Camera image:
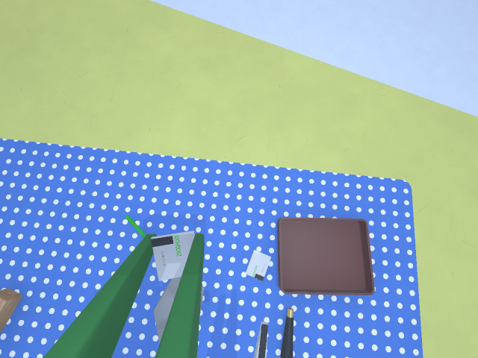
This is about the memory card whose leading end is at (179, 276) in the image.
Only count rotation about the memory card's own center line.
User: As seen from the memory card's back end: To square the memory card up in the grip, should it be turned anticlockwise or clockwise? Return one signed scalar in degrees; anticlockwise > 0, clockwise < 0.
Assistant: -14
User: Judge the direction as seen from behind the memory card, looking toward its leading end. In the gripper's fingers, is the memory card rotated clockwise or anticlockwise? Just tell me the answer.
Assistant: Anticlockwise
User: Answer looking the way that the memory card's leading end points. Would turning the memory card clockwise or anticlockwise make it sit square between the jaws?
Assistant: Clockwise
